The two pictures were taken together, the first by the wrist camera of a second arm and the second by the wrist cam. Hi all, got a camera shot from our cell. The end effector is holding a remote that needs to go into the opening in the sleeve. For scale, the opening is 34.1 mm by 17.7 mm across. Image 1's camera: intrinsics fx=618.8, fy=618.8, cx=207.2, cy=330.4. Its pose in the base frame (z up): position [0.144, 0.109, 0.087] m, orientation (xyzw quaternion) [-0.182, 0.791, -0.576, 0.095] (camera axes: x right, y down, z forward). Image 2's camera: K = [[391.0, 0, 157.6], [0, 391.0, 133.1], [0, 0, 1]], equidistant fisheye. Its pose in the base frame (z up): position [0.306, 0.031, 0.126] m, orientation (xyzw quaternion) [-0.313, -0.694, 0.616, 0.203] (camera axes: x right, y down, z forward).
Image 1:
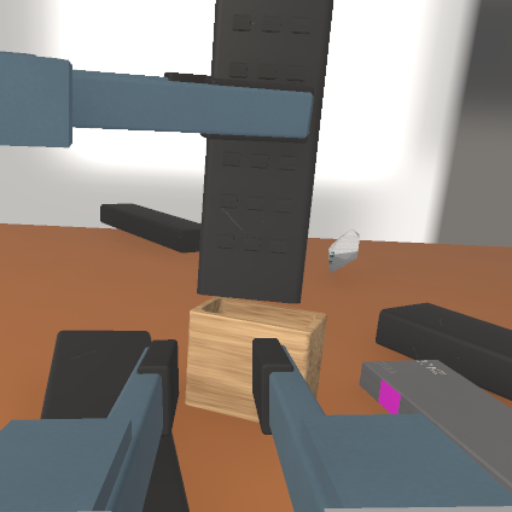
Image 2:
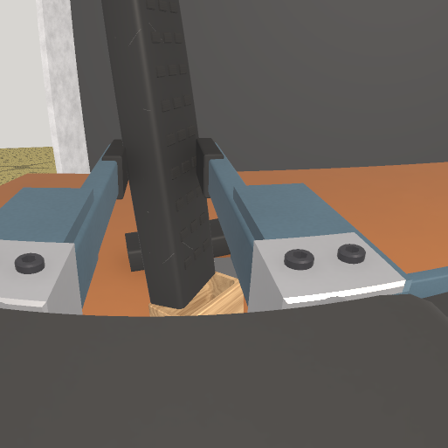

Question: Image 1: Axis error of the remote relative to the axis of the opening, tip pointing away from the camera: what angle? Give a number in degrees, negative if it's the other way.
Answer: -3
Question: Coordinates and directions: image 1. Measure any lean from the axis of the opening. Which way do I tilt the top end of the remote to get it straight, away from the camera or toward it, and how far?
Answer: Toward the camera, 3 degrees
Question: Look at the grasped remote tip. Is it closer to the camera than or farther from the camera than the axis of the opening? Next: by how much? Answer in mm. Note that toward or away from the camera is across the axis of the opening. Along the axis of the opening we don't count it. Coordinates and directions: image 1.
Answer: 4 mm farther
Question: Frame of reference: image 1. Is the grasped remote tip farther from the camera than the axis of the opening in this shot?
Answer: Yes
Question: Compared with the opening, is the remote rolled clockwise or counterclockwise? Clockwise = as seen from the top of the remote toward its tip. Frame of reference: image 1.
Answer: Counterclockwise
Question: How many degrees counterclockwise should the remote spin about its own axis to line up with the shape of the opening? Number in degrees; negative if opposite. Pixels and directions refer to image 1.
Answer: -15
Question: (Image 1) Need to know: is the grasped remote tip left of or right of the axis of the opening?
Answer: Left
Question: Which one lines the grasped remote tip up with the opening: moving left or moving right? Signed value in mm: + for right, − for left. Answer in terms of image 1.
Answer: 4
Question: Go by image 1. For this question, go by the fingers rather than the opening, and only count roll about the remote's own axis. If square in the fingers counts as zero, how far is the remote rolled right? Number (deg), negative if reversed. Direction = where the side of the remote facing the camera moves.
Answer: -31
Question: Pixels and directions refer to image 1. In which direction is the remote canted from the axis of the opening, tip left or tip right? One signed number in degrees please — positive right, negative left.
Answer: 0
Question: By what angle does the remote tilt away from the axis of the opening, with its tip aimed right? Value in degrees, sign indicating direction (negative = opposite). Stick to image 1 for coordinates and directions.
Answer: 0
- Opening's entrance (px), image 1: (259, 312)
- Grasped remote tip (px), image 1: (249, 294)
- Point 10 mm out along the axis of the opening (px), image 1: (262, 281)
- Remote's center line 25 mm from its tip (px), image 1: (256, 214)
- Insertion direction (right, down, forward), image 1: [-0.06, 0.95, 0.32]
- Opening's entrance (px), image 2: (197, 292)
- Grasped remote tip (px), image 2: (184, 286)
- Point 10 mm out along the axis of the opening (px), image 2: (195, 273)
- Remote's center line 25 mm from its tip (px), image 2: (176, 234)
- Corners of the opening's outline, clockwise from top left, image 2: (154, 303), (207, 271), (237, 281), (185, 318)
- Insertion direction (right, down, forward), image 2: [0.10, 0.98, 0.16]
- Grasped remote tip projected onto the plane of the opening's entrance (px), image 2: (185, 295)
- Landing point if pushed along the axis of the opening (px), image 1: (248, 307)
